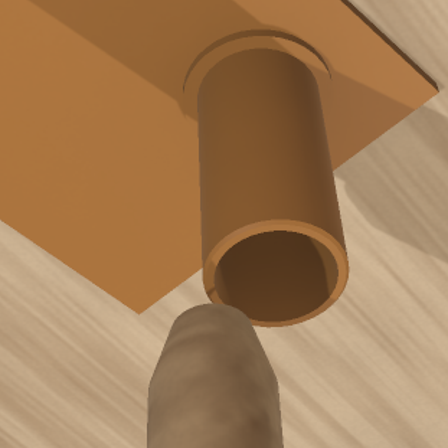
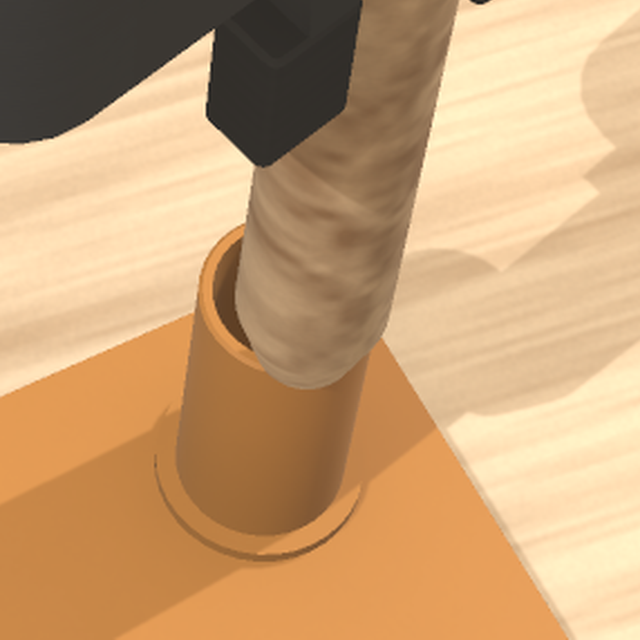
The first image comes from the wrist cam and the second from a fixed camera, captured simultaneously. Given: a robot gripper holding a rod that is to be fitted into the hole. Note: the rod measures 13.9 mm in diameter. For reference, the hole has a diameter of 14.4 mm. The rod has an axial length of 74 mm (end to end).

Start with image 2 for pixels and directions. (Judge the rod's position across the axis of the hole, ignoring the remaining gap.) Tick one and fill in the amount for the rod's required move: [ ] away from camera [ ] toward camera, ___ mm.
Away from camera, 7.8 mm

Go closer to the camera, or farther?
Farther.

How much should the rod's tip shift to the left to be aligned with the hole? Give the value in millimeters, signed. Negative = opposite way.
2.2

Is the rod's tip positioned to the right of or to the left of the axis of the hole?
Right

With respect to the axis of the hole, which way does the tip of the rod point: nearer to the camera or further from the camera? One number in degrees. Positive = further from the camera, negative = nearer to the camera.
0
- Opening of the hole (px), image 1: (276, 277)
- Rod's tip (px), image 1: (211, 333)
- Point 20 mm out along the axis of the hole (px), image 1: (290, 416)
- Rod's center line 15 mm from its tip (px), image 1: (215, 442)
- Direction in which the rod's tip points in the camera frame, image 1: [-0.06, -0.54, 0.84]
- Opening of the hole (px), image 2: (289, 292)
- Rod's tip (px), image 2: (304, 343)
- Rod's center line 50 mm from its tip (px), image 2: (357, 59)
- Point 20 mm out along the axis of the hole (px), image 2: (308, 186)
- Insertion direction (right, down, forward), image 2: [-0.01, 0.58, 0.82]
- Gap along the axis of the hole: 5.4 mm
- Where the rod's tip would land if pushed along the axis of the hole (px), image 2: (299, 370)
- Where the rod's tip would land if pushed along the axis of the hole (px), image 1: (210, 298)
